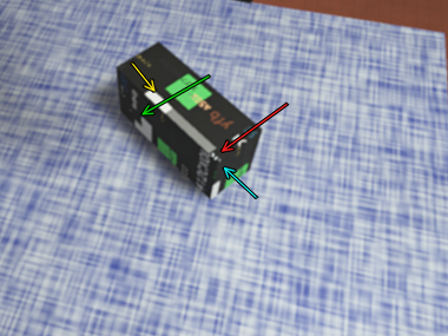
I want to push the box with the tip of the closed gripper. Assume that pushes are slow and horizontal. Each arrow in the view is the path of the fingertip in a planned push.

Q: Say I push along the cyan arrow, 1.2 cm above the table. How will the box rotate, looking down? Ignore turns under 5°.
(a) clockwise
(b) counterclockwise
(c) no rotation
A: c
